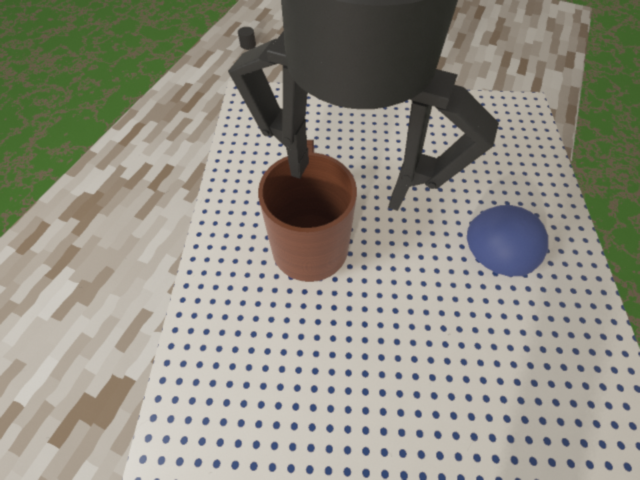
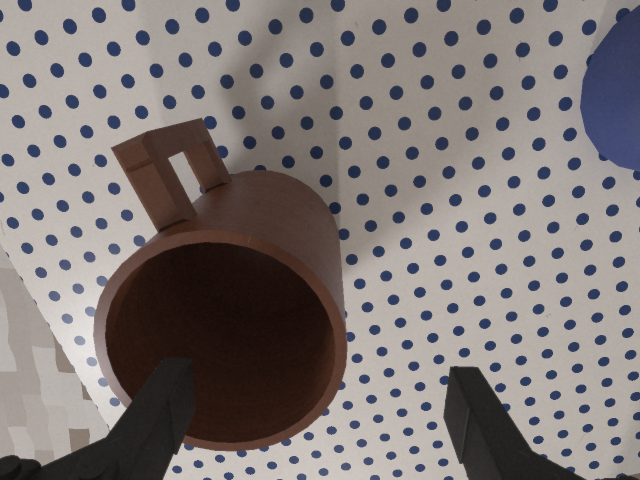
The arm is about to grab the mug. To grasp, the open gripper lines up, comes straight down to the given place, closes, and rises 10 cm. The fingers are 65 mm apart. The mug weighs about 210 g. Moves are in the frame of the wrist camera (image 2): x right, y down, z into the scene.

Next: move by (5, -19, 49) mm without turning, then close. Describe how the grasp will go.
It's held firmly, and lifts cleanly.

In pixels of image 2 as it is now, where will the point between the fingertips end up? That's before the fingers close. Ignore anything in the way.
(333, 293)

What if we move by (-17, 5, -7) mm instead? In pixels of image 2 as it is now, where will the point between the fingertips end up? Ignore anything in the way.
(250, 416)

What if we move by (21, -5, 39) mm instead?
(379, 335)

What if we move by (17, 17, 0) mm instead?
(386, 455)

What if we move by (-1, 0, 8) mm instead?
(315, 378)

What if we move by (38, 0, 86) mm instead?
(405, 324)

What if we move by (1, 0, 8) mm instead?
(324, 378)

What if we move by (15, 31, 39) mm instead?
(362, 439)
